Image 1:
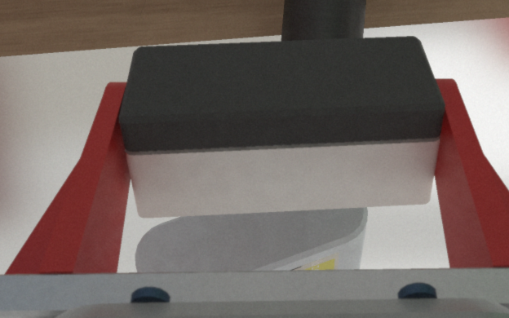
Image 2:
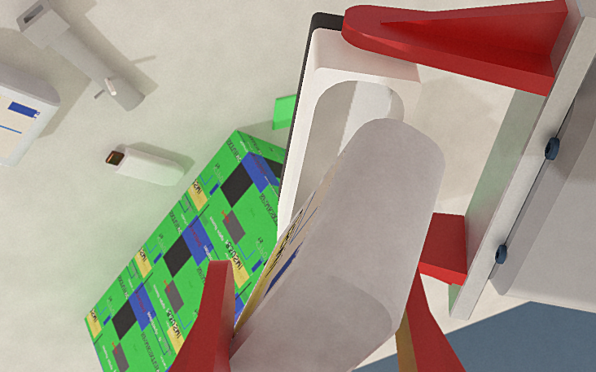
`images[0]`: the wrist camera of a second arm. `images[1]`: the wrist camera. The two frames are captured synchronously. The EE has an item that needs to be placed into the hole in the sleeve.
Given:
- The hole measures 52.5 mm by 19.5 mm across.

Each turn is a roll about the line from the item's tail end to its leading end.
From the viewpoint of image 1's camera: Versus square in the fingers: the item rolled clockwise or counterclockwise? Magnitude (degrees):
Counterclockwise, 28 degrees
